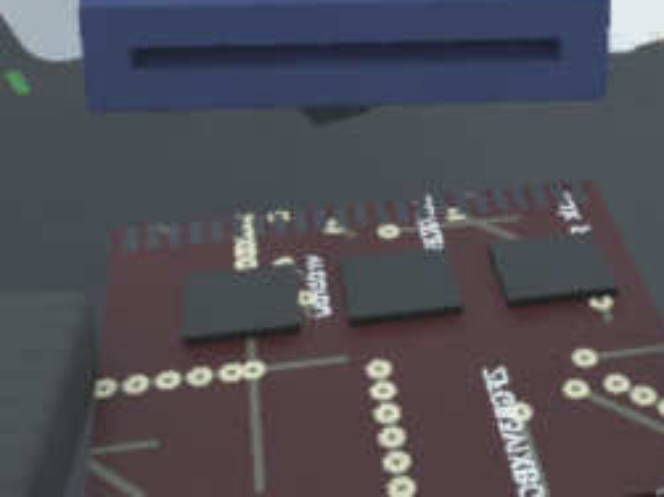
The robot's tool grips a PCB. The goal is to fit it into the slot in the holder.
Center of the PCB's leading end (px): (359, 209)
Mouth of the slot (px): (347, 54)
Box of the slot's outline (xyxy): [128, 37, 562, 70]
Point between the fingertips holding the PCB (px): (397, 324)
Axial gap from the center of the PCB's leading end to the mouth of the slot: 21 mm
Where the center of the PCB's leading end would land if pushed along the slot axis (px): (362, 107)
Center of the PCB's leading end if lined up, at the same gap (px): (341, 149)
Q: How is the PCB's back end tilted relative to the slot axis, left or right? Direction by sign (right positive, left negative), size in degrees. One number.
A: 8
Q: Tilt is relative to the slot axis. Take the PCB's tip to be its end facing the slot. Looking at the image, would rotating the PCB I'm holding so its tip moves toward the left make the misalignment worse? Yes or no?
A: Yes
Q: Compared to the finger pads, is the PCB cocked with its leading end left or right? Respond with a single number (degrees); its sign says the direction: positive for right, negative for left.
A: -8
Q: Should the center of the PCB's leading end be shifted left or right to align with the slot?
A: Left
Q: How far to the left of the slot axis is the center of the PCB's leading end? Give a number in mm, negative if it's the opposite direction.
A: -2
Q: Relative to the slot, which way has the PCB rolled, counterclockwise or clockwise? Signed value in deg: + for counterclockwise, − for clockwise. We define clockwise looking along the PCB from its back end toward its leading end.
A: 0
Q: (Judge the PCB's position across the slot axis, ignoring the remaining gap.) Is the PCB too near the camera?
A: No
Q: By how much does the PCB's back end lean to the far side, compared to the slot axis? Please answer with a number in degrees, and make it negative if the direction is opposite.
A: 1
